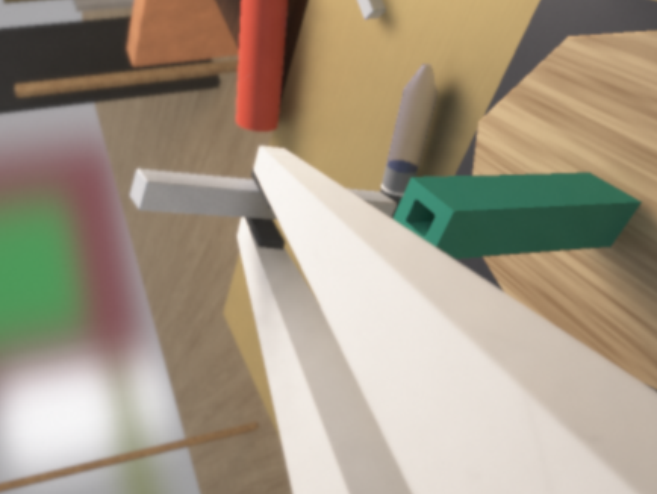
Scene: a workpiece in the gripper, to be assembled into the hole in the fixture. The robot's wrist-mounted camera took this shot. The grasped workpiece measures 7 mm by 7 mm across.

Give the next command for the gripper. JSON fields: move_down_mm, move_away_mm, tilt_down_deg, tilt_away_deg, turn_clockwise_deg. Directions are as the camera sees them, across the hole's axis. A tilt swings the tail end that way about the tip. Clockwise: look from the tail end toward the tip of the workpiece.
{"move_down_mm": 2.9, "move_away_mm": 0.8, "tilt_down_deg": 6, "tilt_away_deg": 6, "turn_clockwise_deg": 6}

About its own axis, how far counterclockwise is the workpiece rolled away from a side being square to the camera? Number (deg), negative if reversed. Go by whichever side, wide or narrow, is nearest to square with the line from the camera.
-25

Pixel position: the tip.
(383, 209)

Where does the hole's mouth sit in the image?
(419, 218)

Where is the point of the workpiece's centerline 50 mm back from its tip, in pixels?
(214, 195)

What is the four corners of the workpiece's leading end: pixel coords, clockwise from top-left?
(378, 191), (398, 203), (387, 227), (368, 214)

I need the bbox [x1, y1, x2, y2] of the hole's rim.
[405, 198, 435, 238]

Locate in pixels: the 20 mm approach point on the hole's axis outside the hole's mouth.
(355, 221)

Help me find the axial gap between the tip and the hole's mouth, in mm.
12.0 mm

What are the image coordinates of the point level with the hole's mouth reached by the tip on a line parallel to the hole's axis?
(421, 207)

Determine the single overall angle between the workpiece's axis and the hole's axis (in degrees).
8°
